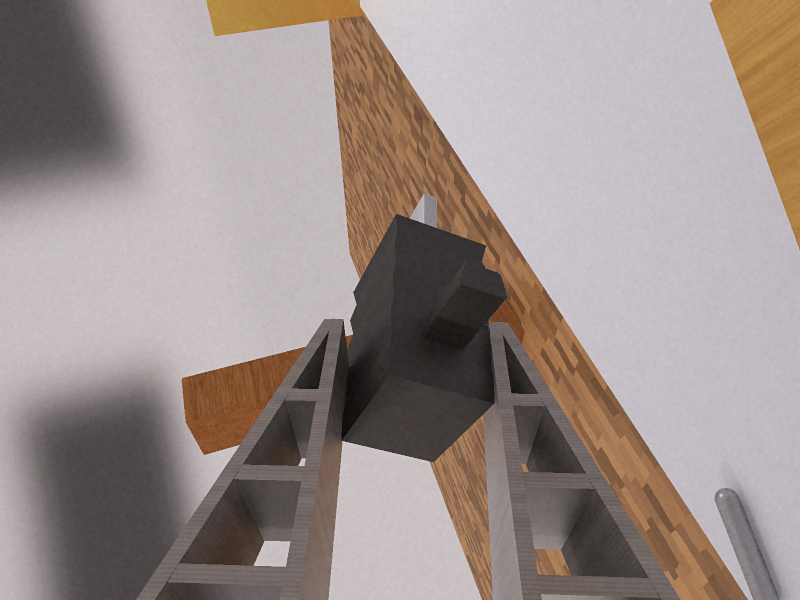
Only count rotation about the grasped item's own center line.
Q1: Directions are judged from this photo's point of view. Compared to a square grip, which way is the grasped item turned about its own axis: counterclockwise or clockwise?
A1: clockwise
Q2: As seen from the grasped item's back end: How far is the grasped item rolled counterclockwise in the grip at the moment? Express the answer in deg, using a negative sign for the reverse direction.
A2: -23.6
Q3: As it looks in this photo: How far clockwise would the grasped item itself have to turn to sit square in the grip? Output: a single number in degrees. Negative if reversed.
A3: -23.6
